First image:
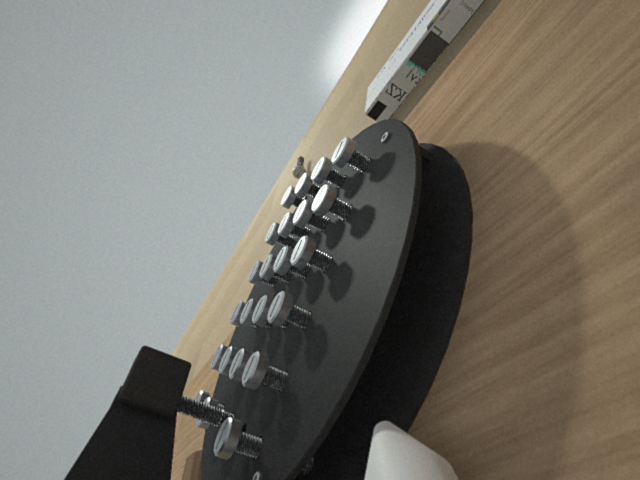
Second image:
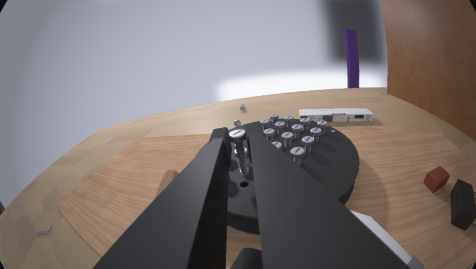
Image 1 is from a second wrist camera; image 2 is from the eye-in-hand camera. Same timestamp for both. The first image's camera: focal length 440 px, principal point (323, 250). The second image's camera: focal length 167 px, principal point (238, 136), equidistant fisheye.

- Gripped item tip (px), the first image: (220, 418)
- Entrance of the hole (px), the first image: (242, 432)
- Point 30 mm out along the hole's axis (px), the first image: (160, 404)
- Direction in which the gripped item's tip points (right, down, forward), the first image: [0.86, 0.44, 0.27]
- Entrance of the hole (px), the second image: (244, 184)
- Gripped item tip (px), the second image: (245, 172)
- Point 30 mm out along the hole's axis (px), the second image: (237, 149)
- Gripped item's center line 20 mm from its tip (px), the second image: (240, 148)
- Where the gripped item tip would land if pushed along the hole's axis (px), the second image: (247, 182)
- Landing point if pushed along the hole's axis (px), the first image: (245, 426)

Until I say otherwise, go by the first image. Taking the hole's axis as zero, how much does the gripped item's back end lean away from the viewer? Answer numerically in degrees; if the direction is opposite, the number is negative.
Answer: 1

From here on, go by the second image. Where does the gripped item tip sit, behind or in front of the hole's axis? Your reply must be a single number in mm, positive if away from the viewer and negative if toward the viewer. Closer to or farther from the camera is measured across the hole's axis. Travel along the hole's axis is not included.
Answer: 0.9

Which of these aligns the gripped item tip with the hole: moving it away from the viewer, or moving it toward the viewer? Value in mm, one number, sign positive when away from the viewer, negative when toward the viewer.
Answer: -0.9
